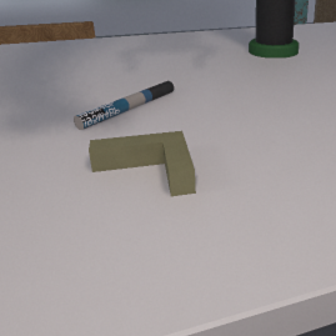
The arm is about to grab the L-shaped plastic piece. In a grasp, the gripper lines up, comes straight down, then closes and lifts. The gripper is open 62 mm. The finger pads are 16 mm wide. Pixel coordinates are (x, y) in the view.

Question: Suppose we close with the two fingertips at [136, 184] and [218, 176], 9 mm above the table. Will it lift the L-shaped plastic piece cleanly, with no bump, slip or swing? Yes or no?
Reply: Yes
